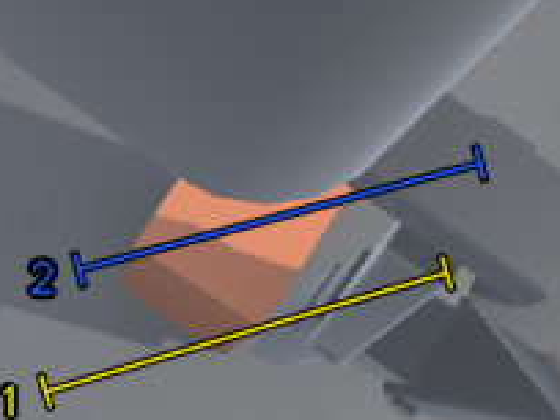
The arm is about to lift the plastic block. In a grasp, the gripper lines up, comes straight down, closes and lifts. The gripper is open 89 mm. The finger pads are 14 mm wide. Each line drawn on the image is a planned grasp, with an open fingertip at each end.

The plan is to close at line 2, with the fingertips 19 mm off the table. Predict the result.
It's held firmly, and lifts cleanly.
